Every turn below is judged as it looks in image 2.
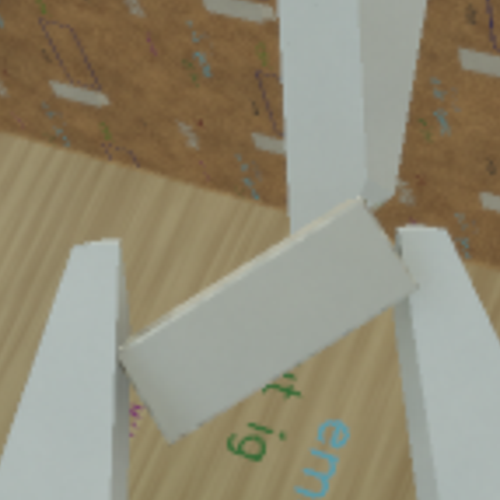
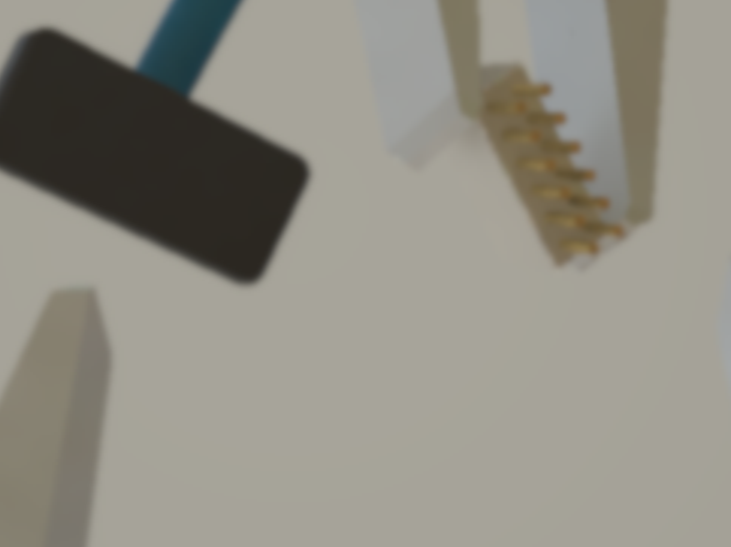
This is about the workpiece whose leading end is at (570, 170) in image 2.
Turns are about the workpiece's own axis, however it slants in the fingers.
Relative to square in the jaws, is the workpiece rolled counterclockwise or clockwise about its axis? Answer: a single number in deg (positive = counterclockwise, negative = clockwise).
-30
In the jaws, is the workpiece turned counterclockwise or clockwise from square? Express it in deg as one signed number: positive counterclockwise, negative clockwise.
-30
